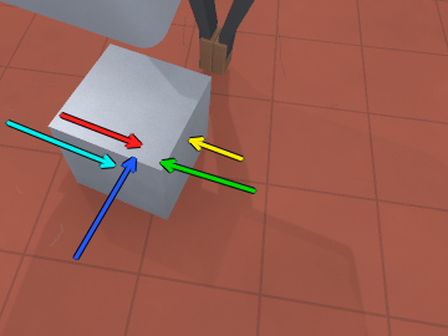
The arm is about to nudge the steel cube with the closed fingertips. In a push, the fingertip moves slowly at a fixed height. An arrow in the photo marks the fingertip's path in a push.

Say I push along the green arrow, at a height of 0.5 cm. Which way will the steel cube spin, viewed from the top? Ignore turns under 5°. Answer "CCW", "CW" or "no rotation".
no rotation
